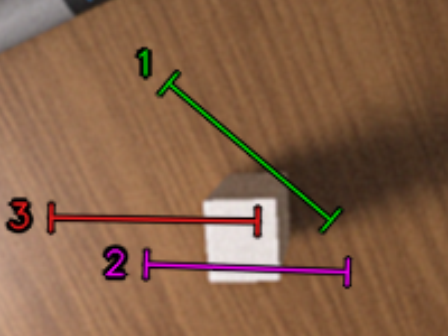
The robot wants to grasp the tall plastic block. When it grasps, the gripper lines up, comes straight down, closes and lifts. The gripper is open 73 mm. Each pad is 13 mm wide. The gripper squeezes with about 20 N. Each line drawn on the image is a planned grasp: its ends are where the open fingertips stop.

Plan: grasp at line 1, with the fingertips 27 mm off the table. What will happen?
It slips out as the fingers close.
